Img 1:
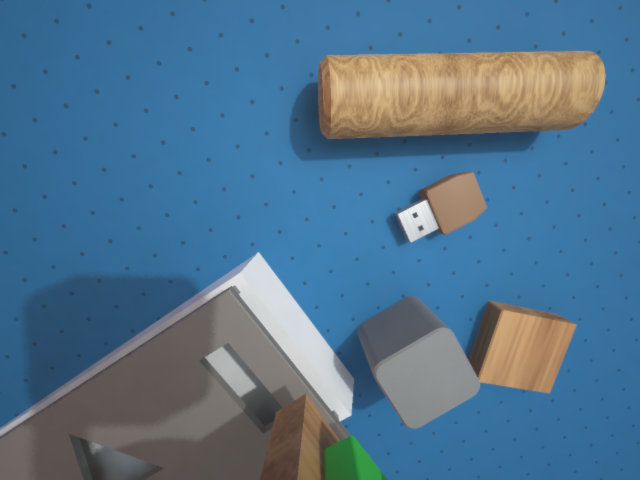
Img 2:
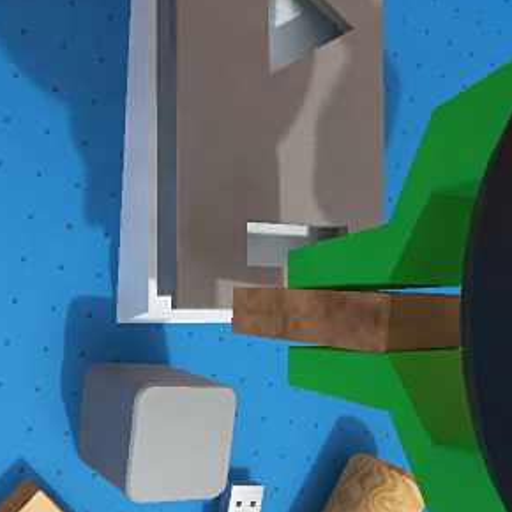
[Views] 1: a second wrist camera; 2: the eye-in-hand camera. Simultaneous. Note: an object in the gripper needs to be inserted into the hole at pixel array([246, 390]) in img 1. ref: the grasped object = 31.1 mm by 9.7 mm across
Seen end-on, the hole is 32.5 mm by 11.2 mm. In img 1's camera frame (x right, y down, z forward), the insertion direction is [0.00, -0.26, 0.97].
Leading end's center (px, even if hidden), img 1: (323, 445)
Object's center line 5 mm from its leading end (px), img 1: (323, 460)
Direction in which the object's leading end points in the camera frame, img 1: [0.00, -0.11, 0.99]
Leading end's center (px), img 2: (282, 309)
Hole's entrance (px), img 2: (299, 245)
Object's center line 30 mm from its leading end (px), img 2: (422, 321)
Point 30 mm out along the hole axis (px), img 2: (409, 229)
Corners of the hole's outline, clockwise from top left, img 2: (246, 219), (347, 226), (348, 268), (247, 265)
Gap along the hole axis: 14.1 mm
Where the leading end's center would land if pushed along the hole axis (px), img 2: (239, 310)
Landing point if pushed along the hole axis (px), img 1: (323, 406)
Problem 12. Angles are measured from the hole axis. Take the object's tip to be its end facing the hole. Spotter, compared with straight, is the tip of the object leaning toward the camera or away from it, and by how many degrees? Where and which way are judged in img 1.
Away from the camera, 8°
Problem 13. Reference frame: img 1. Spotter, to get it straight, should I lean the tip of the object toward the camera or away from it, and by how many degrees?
Toward the camera, 8°
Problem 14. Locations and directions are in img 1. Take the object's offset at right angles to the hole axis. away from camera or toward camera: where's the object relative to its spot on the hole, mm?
away from camera, 2.2 mm
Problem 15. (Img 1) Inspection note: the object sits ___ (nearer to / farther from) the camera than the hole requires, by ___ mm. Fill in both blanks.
Farther from, 2.2 mm
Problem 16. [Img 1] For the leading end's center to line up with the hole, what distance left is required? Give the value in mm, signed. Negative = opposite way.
+24.7
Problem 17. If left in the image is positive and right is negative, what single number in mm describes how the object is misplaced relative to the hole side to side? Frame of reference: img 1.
-24.7 mm
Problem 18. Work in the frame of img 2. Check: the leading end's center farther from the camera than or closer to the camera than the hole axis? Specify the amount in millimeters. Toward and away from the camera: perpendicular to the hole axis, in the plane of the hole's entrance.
Closer, 19.9 mm
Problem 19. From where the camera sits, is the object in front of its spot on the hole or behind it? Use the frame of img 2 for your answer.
in front
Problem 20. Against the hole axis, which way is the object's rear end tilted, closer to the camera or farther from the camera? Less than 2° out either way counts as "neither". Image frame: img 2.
Farther
